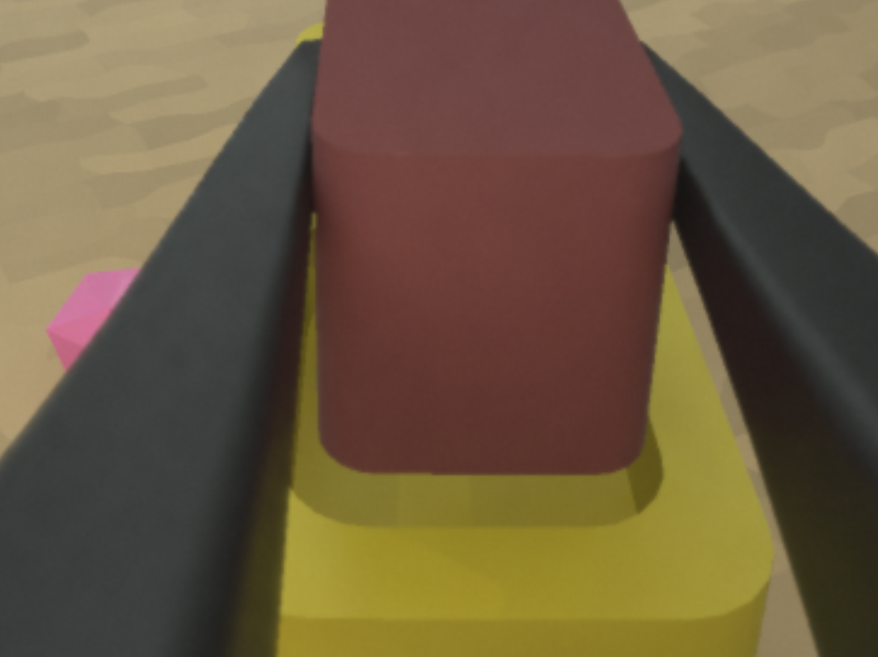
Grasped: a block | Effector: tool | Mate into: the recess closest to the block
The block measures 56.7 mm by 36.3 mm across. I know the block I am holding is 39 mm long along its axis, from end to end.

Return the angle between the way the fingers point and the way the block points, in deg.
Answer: 90.0°
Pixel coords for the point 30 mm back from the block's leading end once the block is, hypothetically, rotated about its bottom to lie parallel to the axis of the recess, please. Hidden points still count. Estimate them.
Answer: (475, 100)
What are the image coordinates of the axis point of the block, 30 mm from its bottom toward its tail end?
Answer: (476, 100)
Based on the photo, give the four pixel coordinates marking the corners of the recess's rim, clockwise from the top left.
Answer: (309, 205), (586, 206), (682, 527), (275, 526)
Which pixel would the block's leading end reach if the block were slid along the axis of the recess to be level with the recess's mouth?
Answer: (466, 344)
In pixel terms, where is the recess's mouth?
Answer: (460, 335)
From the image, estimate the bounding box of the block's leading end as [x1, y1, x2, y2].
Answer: [314, 192, 656, 475]
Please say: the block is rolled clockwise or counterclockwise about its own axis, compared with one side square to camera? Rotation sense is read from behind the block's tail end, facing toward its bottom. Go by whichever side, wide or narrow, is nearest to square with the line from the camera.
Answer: counterclockwise
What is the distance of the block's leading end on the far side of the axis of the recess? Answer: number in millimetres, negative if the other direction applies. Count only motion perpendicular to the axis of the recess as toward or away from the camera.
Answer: -1.8
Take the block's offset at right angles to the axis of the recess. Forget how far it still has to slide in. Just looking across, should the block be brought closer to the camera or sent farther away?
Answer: farther away
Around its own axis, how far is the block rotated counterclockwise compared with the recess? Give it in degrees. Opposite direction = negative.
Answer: 0.0
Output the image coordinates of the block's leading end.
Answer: (467, 309)
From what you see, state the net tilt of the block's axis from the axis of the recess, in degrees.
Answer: 0.2°
